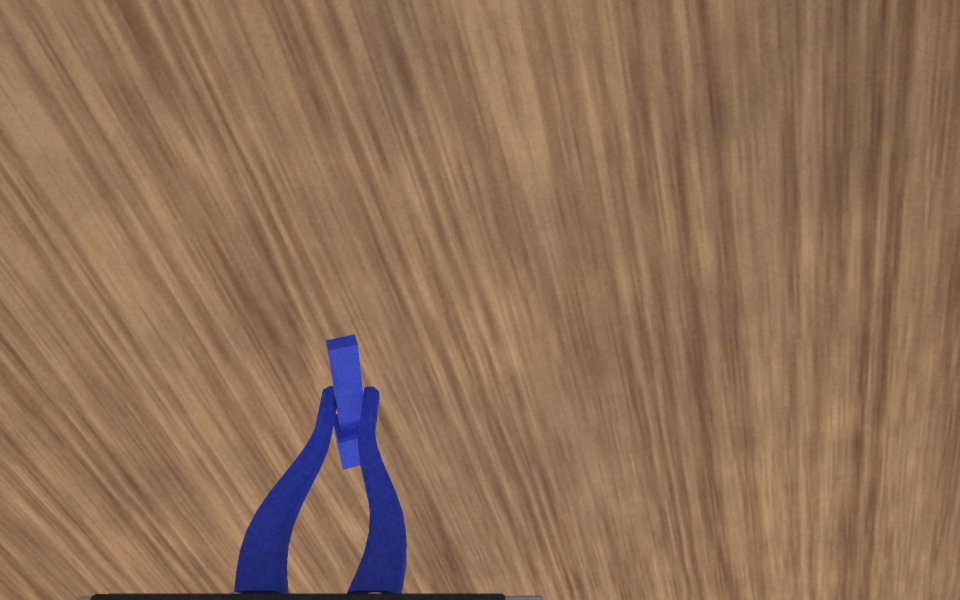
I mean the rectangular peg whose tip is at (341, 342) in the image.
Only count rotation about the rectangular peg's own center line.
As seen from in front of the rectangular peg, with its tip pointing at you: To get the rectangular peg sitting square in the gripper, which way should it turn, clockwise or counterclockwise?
Clockwise
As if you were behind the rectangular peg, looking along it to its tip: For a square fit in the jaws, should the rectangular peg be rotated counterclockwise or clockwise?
Counterclockwise
